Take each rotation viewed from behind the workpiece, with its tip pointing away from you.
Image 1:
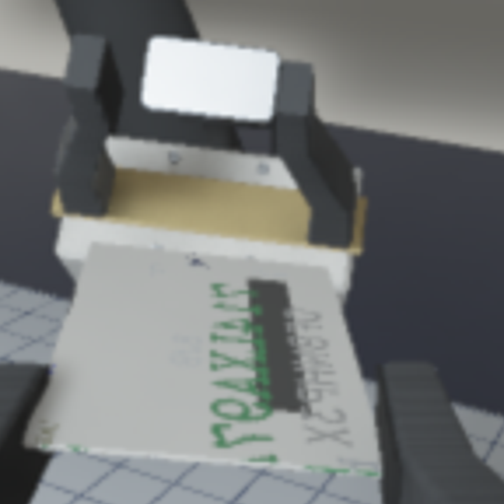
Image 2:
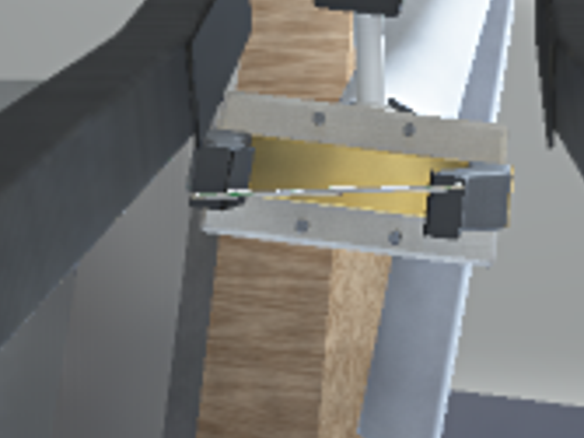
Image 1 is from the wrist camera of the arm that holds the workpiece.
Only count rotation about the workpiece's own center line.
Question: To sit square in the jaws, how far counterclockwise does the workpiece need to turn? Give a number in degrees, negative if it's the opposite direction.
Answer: 8

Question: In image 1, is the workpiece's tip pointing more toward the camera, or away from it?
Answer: Away
